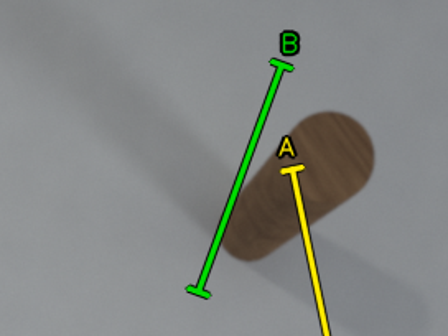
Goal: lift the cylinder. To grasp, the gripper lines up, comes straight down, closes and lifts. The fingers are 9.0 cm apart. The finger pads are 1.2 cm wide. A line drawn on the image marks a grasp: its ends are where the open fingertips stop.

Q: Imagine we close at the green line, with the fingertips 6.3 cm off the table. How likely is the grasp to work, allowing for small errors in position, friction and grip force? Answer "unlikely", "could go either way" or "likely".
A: unlikely
